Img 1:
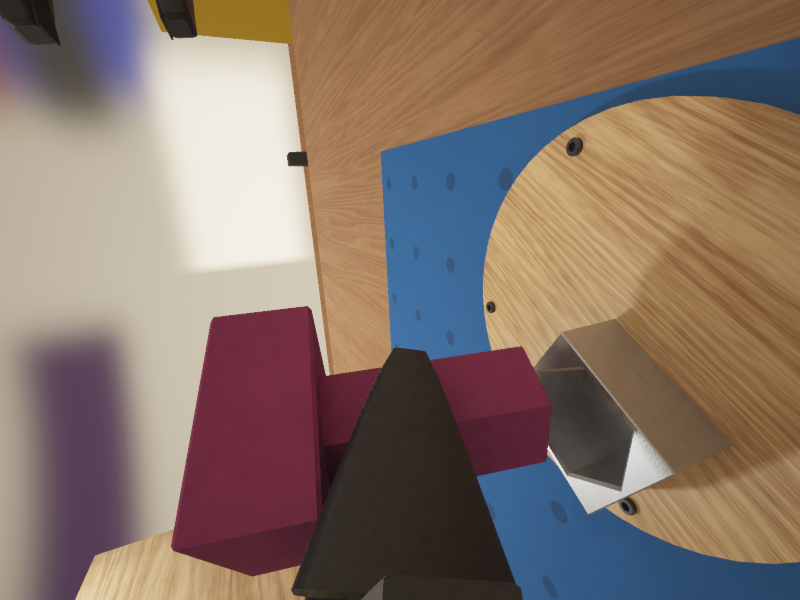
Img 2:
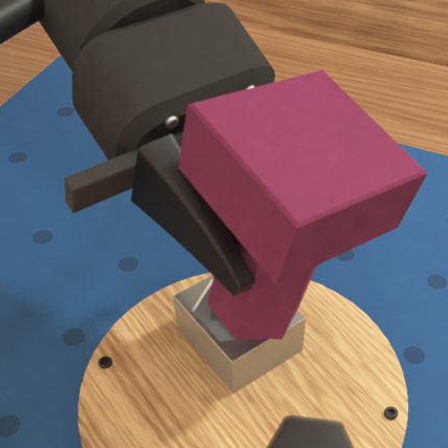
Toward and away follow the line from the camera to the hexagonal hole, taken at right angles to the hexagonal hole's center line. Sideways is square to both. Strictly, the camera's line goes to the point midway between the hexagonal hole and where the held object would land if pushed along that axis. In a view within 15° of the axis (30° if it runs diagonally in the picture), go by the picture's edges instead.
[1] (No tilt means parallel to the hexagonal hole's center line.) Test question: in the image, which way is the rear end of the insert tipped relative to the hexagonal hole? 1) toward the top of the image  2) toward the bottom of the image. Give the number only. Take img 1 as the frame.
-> 1
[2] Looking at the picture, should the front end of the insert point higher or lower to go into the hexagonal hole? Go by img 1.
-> higher
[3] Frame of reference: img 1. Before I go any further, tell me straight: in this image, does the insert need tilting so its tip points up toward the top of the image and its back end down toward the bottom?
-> Yes
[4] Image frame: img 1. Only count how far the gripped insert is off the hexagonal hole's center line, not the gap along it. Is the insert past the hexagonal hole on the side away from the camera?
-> Yes
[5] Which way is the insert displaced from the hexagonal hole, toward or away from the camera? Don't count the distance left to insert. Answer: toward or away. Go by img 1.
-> away
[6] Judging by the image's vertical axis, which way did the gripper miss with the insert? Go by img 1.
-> Up
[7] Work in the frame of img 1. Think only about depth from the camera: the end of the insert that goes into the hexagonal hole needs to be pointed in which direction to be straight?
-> Away from the camera
